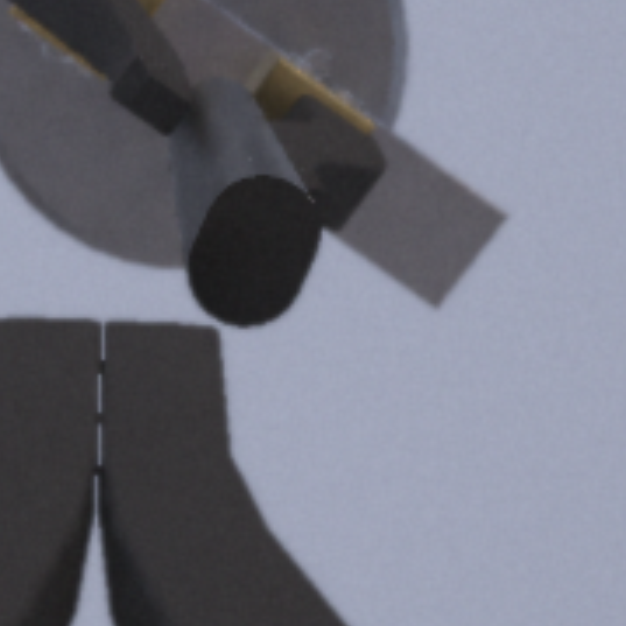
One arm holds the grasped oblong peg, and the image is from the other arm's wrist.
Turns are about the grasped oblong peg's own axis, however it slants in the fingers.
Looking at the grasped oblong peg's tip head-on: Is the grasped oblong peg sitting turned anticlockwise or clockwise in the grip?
anticlockwise

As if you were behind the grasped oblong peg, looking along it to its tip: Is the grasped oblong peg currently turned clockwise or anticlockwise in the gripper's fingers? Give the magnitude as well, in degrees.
13 degrees clockwise

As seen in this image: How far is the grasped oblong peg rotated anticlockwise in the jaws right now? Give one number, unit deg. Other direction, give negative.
13

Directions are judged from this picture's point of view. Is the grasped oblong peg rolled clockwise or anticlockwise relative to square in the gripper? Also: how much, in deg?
13 degrees anticlockwise
